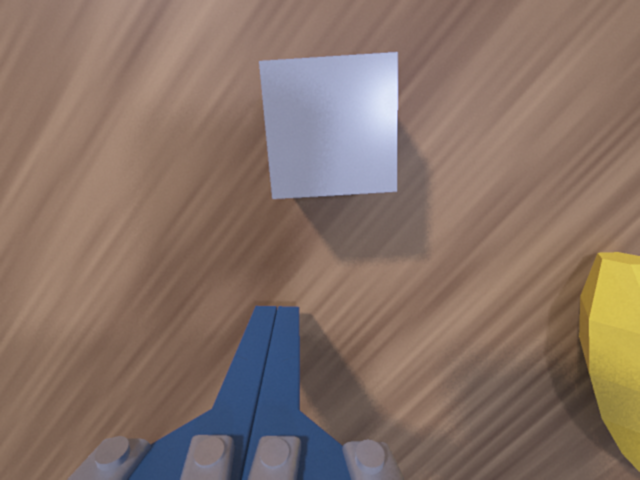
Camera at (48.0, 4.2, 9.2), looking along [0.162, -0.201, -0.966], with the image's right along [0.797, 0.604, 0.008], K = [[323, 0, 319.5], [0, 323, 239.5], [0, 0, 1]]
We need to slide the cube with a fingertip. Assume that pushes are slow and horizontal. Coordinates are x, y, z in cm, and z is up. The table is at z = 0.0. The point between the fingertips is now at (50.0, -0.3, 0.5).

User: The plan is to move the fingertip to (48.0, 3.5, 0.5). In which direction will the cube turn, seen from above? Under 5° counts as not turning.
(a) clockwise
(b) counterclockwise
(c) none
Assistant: a
